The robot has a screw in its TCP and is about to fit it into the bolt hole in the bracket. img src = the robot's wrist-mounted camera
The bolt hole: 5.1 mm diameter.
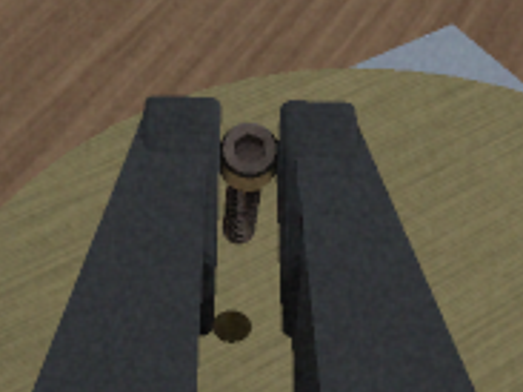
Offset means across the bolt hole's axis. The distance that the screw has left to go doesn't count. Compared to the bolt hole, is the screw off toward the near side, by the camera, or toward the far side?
Toward the near side, 1.0 mm.
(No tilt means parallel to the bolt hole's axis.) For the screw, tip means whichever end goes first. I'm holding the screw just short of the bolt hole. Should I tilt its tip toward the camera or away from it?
Toward the camera.
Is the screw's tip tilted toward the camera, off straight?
No.
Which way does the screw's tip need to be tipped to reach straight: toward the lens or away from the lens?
Toward the lens, by 22°.
